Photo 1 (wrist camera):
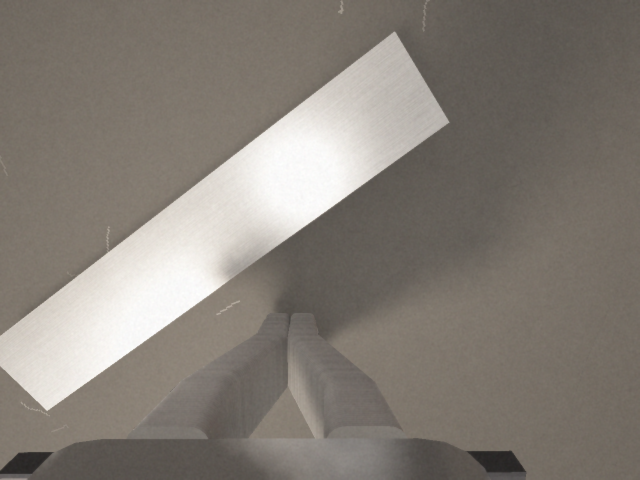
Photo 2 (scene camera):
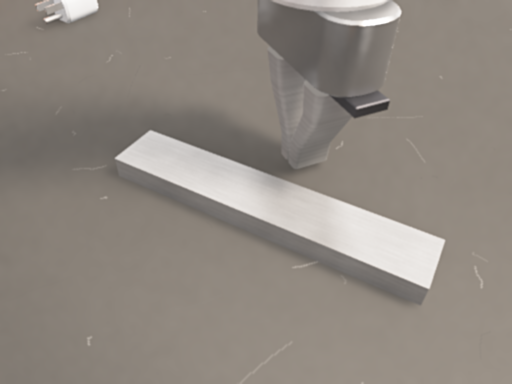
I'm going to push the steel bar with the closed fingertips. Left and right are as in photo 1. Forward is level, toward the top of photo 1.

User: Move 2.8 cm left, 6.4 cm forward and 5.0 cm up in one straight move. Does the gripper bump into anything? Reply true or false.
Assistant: false

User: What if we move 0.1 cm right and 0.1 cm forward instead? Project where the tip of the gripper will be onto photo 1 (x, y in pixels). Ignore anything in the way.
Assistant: [294, 339]

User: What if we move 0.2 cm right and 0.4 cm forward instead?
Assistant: [296, 332]
